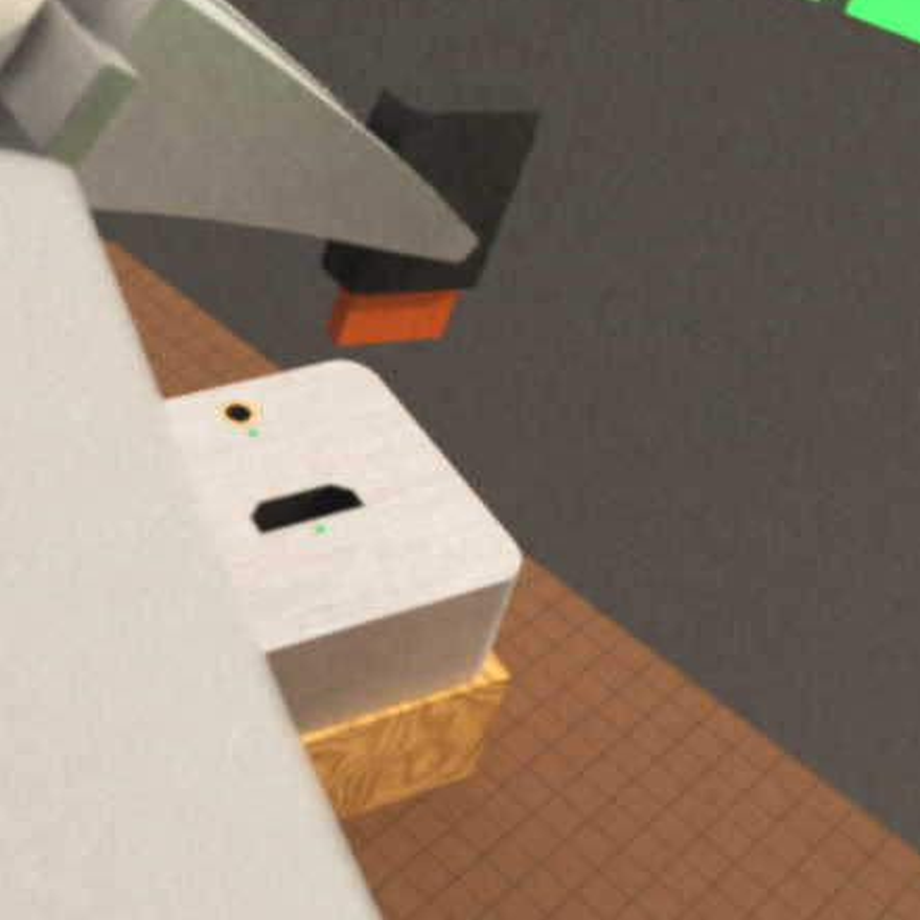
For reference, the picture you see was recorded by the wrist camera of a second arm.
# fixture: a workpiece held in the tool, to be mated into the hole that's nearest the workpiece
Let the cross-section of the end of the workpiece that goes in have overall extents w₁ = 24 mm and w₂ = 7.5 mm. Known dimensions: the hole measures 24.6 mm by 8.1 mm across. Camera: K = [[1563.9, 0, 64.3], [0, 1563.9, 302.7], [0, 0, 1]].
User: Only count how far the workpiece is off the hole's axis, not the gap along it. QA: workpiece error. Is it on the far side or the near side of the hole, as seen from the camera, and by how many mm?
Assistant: Far side, 4.4 mm

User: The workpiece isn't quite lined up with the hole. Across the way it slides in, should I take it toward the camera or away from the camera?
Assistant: toward

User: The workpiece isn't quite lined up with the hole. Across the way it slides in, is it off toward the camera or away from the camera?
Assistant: away

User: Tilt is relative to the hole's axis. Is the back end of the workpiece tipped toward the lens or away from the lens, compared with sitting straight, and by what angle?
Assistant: Away from the lens, 8°

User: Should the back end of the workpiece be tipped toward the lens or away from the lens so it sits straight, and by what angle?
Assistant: Toward the lens, 8°

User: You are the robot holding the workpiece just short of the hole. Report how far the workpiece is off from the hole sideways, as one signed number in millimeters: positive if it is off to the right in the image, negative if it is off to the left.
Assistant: +6.3 mm

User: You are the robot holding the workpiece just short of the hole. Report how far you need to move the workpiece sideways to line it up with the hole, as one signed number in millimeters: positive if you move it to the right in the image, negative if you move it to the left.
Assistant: -6.3 mm

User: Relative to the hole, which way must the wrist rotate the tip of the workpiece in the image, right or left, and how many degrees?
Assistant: Right, 6 degrees
